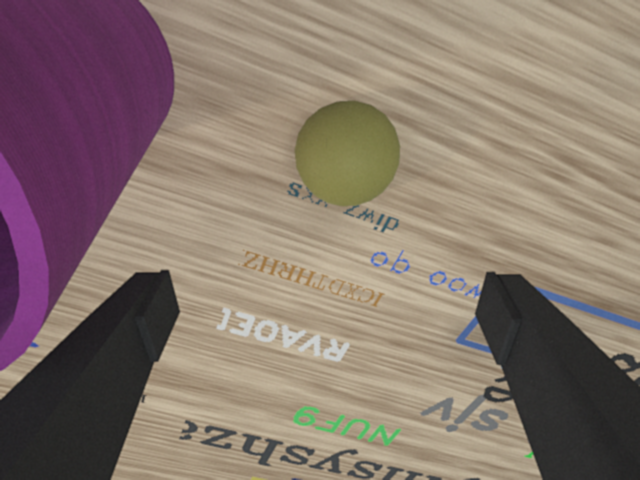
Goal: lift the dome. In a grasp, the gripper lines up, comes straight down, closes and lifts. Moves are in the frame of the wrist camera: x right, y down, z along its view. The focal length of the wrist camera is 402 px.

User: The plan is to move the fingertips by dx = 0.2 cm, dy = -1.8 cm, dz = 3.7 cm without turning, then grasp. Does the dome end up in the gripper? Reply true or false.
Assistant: false

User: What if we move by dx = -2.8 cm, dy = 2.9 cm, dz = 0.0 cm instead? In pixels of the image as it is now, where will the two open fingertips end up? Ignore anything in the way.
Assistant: (54, 413) and (356, 417)

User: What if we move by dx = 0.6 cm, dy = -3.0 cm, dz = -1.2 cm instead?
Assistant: (183, 153) and (531, 154)

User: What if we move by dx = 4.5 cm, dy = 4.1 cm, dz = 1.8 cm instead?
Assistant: (360, 428) and (616, 431)

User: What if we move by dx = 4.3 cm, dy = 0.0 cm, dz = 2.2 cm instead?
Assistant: (350, 281) and (598, 282)

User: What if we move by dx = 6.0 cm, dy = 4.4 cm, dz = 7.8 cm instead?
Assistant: (380, 368) and (546, 370)

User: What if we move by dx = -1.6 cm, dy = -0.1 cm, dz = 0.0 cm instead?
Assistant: (109, 284) and (412, 286)

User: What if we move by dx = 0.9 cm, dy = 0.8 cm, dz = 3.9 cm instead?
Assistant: (245, 299) and (460, 300)
